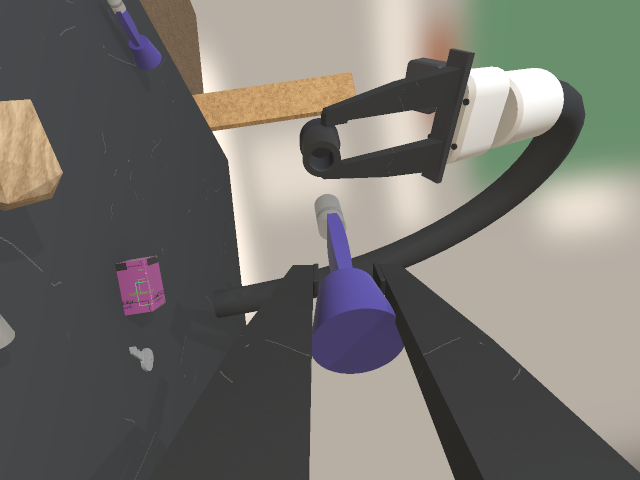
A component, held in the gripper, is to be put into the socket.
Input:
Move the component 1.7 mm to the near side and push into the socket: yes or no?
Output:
No. Tilt the component's rear end 3° left, pivoting on its tip. Then make that move, and push it straight in.
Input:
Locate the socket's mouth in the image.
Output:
(321, 159)
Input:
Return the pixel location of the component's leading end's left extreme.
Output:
(314, 206)
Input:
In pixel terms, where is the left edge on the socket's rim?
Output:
(309, 161)
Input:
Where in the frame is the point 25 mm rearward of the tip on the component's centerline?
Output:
(333, 233)
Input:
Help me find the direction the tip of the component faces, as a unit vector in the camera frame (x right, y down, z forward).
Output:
[-0.09, -0.58, 0.81]
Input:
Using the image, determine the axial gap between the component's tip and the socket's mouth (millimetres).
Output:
48.7
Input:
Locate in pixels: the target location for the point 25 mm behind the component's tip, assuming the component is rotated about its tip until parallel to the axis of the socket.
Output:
(330, 233)
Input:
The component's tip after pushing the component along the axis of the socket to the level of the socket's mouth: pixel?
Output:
(321, 162)
